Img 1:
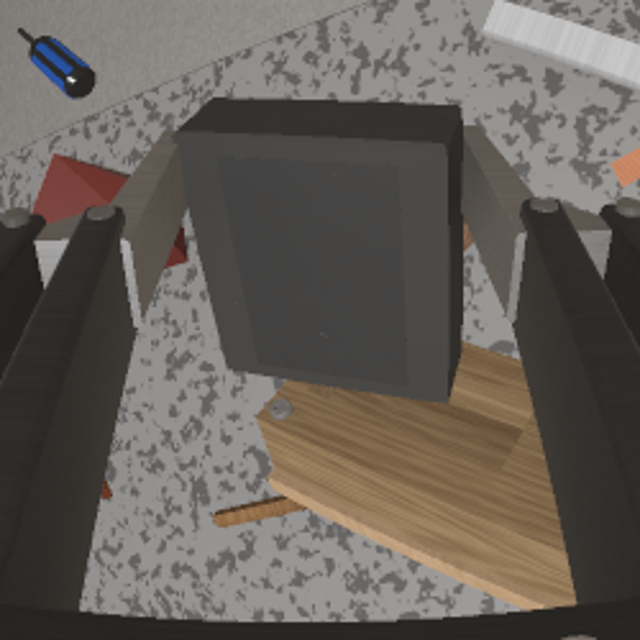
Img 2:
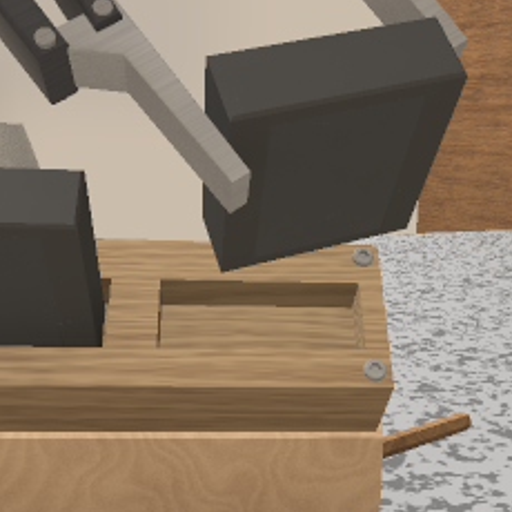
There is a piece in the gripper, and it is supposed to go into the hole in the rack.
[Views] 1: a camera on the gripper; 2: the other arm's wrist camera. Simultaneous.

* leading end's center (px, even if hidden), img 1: (344, 363)
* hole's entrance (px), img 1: (419, 397)
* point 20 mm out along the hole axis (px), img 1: (414, 351)
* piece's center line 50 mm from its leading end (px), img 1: (324, 195)
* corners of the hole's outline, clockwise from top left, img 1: (350, 336), (538, 403), (501, 470), (306, 390)
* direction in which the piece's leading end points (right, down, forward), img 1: [0.11, 0.84, 0.54]
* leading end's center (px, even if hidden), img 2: (305, 224)
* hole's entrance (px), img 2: (261, 314)
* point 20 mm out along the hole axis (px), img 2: (266, 277)
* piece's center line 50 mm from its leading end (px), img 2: (328, 116)
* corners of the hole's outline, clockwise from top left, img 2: (160, 279), (359, 283), (365, 350), (156, 347)
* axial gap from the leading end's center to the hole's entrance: 2.5 cm
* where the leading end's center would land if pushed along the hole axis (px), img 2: (297, 273)
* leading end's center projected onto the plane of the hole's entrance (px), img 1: (356, 422)

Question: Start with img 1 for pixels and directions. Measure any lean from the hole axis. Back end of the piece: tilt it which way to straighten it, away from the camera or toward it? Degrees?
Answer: Toward the camera, 4.5°

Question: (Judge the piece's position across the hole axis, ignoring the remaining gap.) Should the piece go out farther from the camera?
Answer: Yes

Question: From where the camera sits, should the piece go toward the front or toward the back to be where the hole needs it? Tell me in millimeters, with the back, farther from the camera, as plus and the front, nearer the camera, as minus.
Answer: +5 mm

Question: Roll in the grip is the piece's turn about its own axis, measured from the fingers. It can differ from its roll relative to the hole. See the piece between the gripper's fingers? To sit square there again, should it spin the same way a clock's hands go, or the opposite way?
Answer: It should spin the opposite way to a clock's hands, by 18.6°.

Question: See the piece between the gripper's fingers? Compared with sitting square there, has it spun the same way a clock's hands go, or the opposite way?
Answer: It has spun the same way as a clock's hands, by 18.6°.

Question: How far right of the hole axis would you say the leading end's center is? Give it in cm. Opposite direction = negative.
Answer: -1.9

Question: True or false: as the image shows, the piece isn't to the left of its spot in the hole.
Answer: False

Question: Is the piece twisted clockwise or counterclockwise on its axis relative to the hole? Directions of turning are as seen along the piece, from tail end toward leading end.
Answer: counterclockwise

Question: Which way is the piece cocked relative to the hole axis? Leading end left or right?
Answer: left

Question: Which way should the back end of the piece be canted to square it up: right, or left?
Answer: It should be canted left.

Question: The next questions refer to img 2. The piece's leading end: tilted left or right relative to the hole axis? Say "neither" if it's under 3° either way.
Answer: neither
